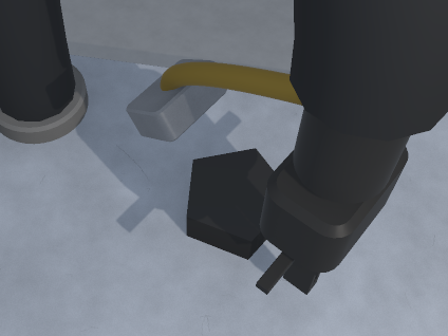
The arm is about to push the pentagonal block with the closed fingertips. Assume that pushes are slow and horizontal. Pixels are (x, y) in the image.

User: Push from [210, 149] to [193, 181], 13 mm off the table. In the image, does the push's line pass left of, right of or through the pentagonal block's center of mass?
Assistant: Left of it

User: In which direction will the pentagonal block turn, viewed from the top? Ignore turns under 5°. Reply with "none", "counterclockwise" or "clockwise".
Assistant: counterclockwise
